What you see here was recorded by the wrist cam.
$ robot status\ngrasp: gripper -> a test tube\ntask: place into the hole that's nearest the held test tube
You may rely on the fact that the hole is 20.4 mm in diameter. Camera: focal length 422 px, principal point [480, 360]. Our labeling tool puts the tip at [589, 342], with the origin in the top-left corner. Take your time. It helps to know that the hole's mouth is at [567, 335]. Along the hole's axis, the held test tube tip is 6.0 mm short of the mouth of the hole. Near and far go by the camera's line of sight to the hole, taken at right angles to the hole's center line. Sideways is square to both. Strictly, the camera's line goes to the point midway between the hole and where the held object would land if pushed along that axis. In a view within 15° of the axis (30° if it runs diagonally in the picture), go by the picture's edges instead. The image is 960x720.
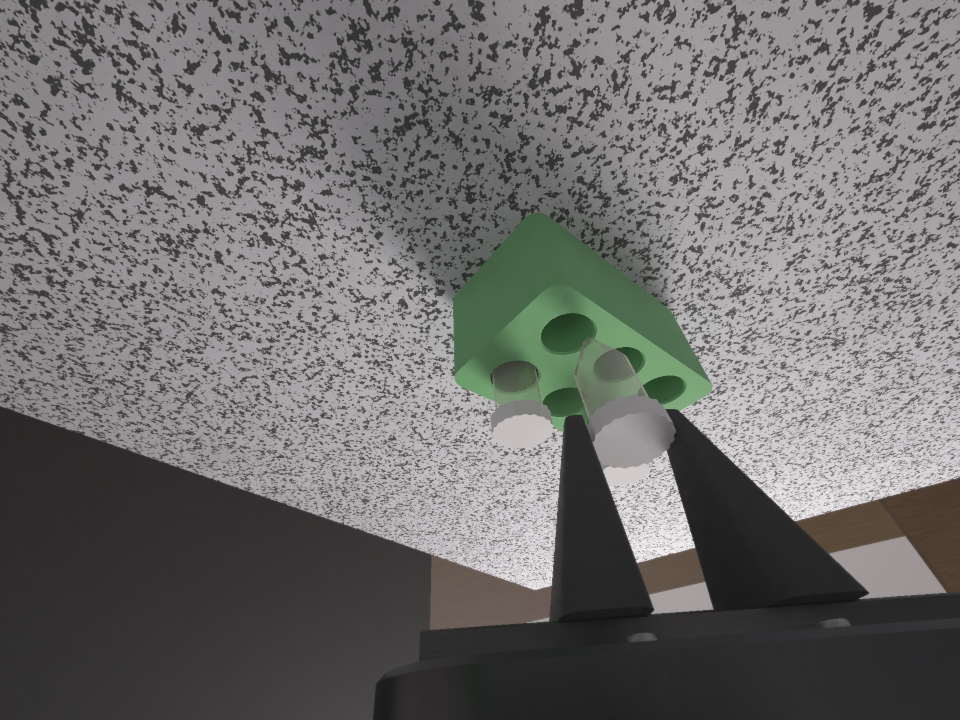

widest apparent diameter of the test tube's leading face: 13 px
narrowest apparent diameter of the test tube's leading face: 10 px
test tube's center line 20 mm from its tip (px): [604, 377]
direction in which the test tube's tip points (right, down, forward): [-0.05, -0.61, 0.79]
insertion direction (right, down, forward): [-0.06, -0.73, 0.68]
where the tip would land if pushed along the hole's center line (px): [585, 331]

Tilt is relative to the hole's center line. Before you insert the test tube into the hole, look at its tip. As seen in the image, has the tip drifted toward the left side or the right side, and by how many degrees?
The left side, 3 degrees

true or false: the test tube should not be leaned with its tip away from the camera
true

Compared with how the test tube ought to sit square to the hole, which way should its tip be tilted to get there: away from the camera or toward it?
Toward it

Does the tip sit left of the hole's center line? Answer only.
no

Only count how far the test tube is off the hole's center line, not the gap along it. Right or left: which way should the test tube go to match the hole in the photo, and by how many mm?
Left, 6.6 mm
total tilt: 9°
